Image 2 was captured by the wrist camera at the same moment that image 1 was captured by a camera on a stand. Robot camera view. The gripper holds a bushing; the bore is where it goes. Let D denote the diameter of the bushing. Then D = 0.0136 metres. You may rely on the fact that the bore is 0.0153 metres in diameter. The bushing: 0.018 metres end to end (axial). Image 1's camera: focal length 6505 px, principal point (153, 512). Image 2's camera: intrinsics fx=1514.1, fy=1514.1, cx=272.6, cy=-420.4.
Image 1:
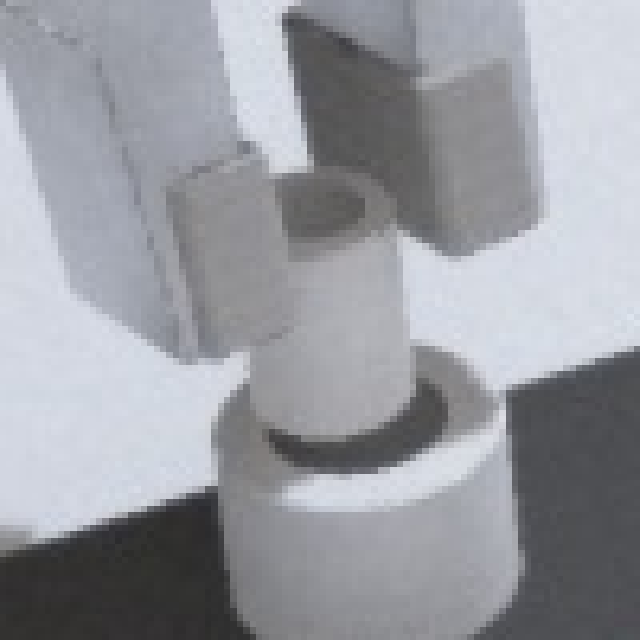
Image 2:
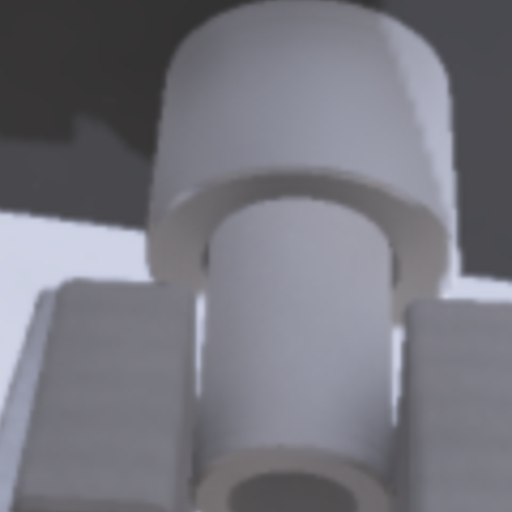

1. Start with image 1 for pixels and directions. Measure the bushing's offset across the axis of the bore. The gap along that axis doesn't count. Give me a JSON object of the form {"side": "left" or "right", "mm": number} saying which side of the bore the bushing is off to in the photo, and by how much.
{"side": "left", "mm": 1.7}
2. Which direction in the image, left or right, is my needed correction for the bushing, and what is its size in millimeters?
Right, 1.7 mm
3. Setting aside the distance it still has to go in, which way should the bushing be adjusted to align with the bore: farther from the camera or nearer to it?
Nearer
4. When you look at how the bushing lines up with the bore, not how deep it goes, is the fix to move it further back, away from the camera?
No
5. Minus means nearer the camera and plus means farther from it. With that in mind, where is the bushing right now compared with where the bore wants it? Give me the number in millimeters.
+3.1 mm
